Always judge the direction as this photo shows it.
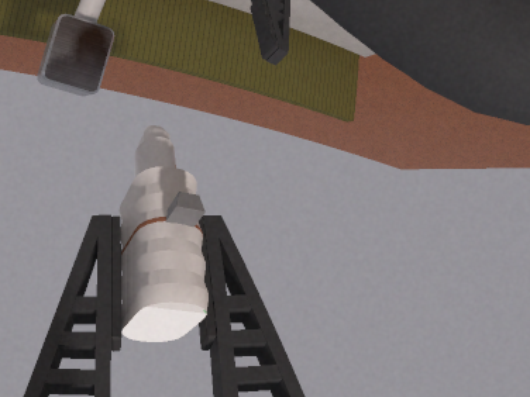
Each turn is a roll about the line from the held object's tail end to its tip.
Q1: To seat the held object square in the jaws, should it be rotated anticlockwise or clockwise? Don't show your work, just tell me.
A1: anticlockwise
